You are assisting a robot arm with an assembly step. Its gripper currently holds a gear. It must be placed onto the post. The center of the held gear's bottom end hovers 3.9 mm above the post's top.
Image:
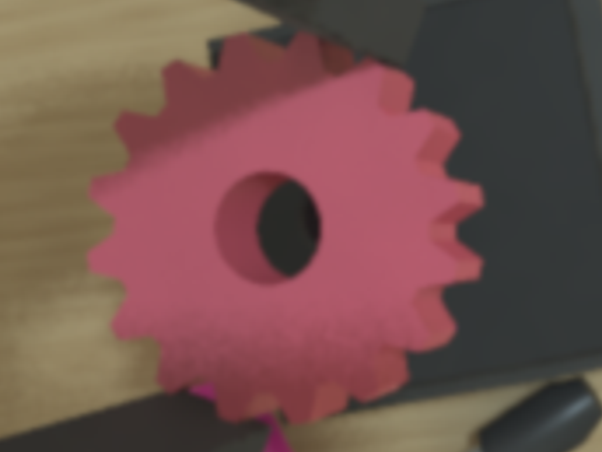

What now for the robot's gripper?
Tilt the gear's back end 3.5° toward the bottom of the picture and 3.2° to the near side, pivoting on its leading end. Shift the gear 0.0010 m toward the top of the picture and 0.0032 m to the near side. Then push it straight on.
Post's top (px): [335, 217]
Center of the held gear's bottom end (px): [305, 229]
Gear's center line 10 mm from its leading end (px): [277, 228]
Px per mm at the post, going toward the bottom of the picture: 7.2
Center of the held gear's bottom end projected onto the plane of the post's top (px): [314, 227]
